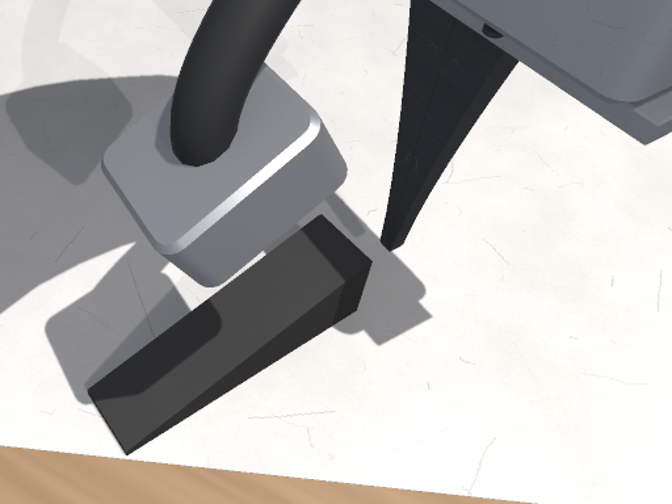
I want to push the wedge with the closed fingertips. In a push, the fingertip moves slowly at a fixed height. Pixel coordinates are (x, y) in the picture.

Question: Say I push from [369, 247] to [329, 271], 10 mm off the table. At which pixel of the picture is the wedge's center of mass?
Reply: [259, 317]

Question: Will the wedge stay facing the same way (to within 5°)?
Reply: Yes
